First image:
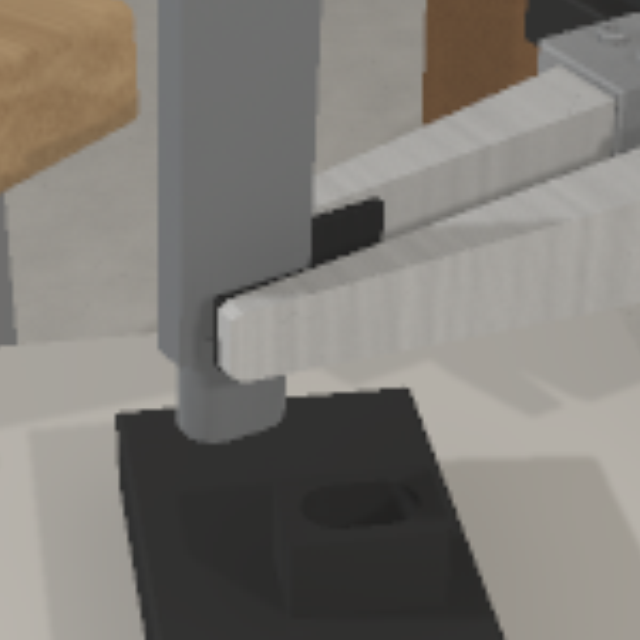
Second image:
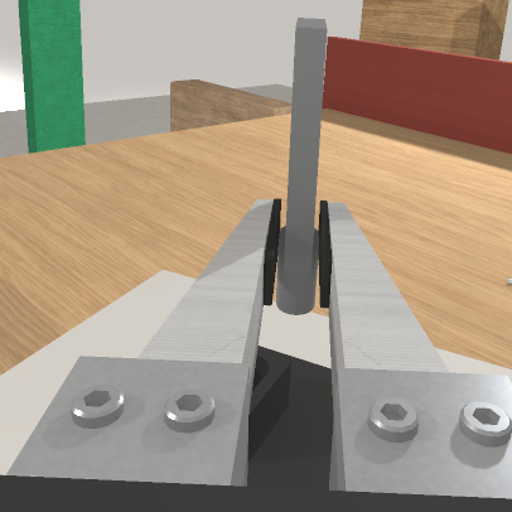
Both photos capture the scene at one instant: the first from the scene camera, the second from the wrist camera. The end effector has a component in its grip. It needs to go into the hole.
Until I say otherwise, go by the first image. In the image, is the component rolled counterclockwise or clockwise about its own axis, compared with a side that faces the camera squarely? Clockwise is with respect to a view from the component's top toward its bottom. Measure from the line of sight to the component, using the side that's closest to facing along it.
counterclockwise
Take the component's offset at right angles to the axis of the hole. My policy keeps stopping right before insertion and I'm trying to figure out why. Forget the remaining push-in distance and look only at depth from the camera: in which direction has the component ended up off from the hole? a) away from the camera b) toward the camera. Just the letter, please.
a
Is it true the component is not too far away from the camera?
No
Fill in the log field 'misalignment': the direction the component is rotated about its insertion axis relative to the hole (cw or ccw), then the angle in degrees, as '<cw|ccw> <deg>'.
ccw 23
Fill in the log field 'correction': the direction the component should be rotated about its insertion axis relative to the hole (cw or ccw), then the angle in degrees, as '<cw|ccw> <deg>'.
cw 23
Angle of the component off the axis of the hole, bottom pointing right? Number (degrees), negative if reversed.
-2
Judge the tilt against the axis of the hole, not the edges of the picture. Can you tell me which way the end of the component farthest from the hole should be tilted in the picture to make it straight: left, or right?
Left
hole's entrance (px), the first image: [360, 504]
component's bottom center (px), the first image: [231, 419]
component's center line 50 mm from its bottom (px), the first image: [240, 6]
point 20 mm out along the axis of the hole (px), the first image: [363, 357]
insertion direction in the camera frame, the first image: [0.01, 0.82, 0.58]
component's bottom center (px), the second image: [295, 298]
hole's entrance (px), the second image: [239, 374]
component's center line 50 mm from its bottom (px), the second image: [309, 49]
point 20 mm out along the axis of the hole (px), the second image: [244, 279]
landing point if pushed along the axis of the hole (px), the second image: [292, 343]
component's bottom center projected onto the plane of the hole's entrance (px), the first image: [232, 494]
